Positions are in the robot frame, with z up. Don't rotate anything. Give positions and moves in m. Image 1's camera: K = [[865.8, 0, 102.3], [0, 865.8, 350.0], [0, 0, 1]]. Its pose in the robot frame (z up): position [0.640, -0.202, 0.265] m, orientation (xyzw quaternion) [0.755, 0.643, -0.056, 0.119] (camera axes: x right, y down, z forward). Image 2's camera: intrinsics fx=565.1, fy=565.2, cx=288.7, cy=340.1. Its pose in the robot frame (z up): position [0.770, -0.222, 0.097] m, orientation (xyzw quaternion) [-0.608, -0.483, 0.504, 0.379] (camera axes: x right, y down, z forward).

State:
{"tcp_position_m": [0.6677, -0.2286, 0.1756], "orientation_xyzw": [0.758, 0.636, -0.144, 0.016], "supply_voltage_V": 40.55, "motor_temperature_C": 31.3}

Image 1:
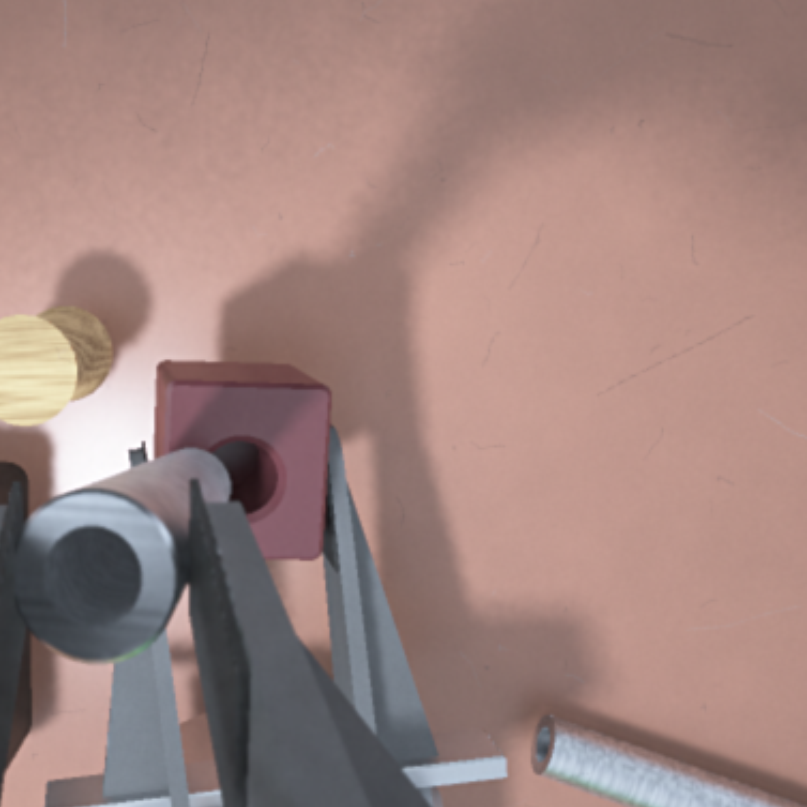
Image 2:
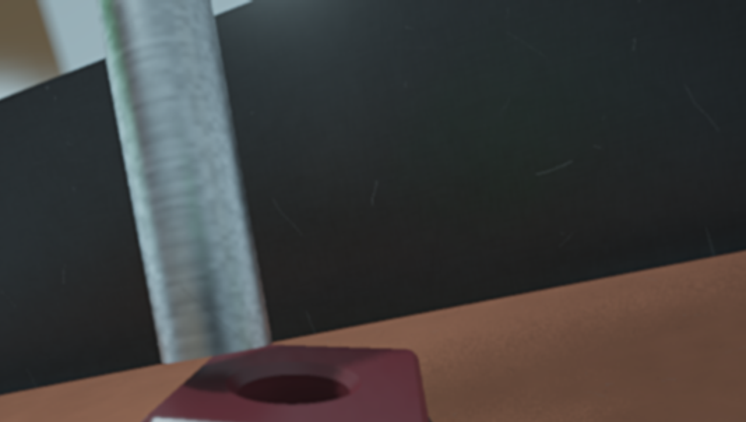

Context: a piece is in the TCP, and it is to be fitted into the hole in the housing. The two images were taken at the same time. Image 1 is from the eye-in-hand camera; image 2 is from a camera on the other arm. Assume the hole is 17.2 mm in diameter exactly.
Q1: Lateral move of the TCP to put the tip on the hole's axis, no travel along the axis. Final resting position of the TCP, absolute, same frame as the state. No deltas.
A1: [0.6693, -0.2175, 0.1729]
